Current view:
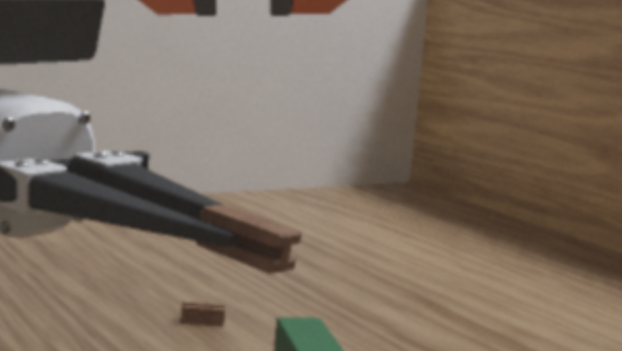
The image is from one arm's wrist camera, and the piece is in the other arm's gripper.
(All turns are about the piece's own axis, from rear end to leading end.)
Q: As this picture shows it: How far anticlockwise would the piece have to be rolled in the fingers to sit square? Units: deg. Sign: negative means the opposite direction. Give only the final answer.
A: 5
